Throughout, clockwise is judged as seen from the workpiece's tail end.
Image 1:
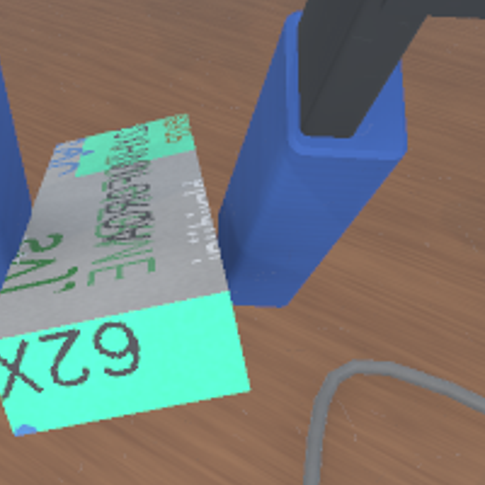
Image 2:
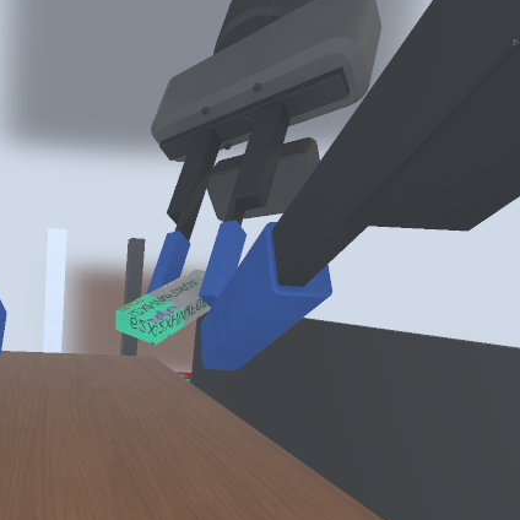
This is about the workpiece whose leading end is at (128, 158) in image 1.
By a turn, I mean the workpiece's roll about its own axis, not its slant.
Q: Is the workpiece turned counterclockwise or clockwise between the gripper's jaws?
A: Counterclockwise
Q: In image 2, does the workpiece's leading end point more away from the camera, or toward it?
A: Toward
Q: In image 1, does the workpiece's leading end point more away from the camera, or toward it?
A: Away
